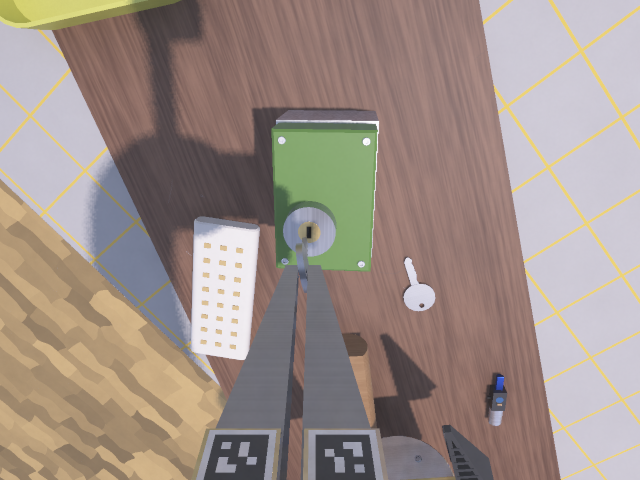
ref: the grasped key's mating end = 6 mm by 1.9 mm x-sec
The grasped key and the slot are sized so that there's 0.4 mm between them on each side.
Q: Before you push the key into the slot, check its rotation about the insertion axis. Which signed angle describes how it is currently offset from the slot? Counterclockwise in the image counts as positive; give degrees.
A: +11°
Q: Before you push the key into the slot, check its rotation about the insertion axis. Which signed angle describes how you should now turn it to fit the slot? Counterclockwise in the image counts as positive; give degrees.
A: -11°
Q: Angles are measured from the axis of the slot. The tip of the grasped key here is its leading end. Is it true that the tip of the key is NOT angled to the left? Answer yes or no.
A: no
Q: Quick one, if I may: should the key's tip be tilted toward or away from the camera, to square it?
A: Toward
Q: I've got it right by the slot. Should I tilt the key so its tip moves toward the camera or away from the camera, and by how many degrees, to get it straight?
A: Tip toward the camera, 2°
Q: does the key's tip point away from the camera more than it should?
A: yes
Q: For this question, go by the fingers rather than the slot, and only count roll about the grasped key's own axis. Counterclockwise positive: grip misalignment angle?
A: +11°
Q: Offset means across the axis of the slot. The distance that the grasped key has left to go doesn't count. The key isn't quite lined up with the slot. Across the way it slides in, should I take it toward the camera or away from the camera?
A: toward
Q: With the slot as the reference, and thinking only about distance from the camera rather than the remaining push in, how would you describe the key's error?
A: Further from the camera than the target
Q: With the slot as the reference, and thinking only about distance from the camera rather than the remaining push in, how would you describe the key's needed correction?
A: Closer to the camera
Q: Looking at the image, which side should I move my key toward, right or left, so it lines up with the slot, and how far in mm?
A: Right, 0.9 mm
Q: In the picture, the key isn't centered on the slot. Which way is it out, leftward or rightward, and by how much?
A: Leftward, 0.9 mm
